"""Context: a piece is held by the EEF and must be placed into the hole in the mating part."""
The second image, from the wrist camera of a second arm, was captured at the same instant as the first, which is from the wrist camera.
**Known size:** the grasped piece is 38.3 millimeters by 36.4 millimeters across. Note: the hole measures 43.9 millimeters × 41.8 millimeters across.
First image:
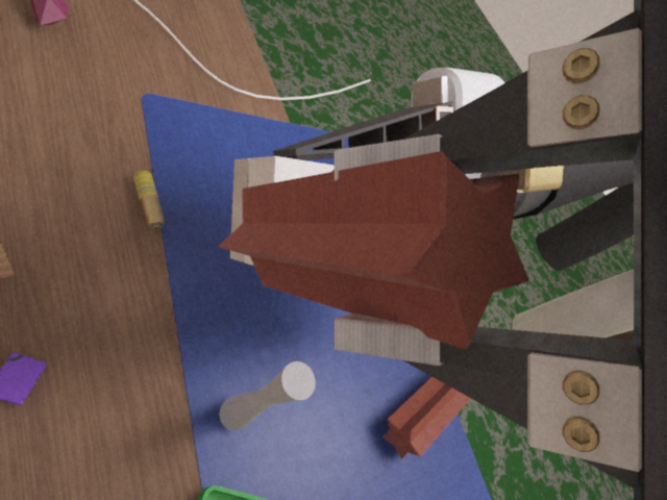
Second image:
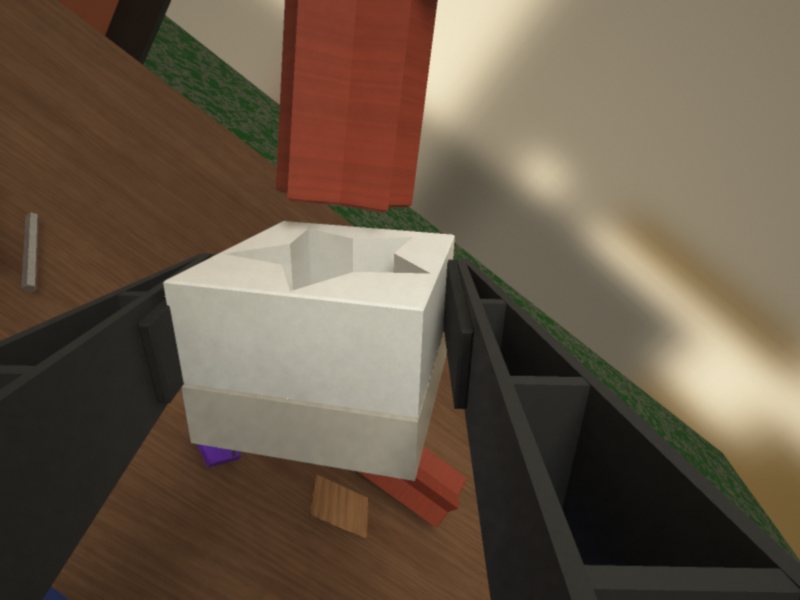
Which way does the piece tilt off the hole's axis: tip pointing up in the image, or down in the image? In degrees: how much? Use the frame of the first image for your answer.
Down, 3.4 degrees
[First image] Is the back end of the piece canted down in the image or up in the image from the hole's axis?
Up
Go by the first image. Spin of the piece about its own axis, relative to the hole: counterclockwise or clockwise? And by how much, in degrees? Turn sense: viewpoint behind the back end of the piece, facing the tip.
Clockwise, 22.0 degrees
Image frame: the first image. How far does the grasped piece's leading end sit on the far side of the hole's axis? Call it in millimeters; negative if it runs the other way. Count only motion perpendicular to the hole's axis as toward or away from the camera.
-29
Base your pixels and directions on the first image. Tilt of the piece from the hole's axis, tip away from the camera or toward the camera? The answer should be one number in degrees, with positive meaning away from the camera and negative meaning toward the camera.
7.4
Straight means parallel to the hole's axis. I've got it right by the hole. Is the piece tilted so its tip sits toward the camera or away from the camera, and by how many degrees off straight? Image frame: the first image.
Tip away from the camera, 7.4°
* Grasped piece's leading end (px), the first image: (266, 234)
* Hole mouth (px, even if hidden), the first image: (318, 216)
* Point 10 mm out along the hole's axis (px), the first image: (333, 217)
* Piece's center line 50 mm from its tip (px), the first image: (337, 238)
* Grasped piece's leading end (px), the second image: (342, 201)
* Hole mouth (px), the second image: (335, 253)
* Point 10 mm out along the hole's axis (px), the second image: (333, 206)
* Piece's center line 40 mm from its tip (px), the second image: (357, 37)
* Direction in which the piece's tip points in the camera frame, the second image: [-0.13, 0.95, 0.28]
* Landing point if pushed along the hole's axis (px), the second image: (343, 220)
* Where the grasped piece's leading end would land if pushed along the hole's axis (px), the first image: (259, 233)
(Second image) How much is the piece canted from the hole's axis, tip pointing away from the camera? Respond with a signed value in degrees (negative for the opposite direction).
-5.4
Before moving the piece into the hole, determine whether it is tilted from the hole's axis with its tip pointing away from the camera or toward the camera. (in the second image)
Toward
